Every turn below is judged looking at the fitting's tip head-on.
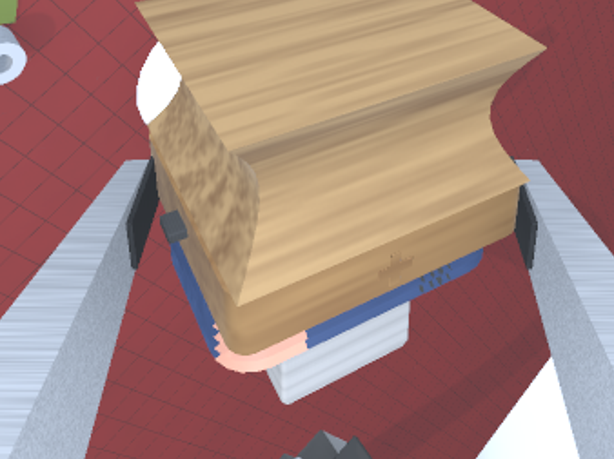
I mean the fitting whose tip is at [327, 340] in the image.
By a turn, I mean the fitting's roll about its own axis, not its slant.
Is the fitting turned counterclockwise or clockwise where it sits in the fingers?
Clockwise
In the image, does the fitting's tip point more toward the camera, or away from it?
Away
